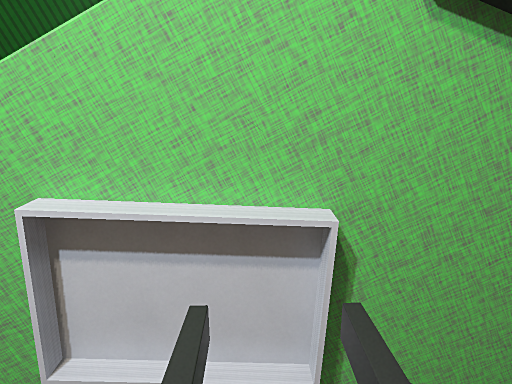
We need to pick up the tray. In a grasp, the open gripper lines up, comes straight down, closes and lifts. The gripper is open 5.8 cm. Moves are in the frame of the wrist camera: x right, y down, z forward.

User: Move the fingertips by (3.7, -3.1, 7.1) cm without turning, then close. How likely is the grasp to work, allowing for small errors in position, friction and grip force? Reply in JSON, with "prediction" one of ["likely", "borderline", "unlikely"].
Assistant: {"prediction": "borderline"}

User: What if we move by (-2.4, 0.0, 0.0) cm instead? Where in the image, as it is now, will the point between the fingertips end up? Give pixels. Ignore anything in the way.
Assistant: (220, 322)

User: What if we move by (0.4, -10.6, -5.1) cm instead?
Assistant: (300, 23)

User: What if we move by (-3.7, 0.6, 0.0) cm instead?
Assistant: (191, 336)

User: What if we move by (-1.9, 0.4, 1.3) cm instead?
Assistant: (234, 320)

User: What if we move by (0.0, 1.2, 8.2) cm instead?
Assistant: (268, 293)

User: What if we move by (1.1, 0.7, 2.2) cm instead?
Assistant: (293, 318)

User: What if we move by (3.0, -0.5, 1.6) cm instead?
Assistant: (335, 299)
